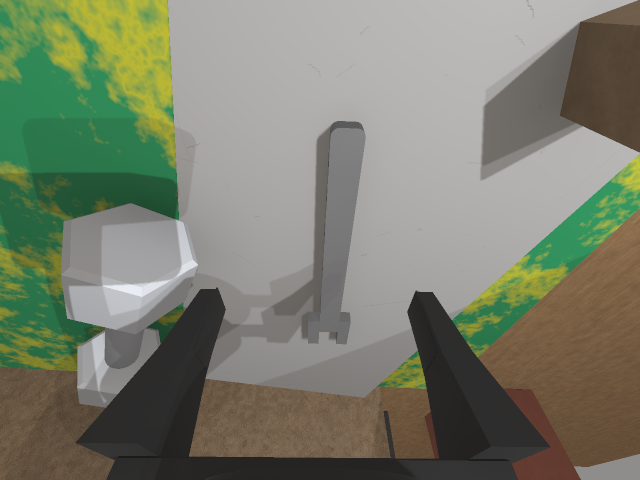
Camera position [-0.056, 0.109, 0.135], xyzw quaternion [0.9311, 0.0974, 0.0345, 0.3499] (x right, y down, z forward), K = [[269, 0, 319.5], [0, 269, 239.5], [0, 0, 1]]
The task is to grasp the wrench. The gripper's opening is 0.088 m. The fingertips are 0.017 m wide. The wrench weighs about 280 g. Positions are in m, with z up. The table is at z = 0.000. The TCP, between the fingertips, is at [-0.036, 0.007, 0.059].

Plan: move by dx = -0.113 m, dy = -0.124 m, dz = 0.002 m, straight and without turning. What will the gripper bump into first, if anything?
Nothing

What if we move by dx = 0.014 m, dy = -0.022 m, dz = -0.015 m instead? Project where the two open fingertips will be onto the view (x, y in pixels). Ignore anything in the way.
[255, 303] and [410, 305]

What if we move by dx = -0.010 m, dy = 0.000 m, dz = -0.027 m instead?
[217, 254] and [381, 257]

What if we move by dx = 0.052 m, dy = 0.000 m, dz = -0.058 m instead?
[328, 235] and [462, 237]

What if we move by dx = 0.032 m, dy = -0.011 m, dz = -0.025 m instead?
[292, 281] and [444, 283]

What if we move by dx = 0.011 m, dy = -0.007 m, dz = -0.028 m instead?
[256, 268] and [411, 270]

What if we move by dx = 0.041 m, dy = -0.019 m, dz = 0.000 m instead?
[302, 330] and [467, 332]

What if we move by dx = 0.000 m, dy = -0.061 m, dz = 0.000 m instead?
[225, 358] and [368, 359]
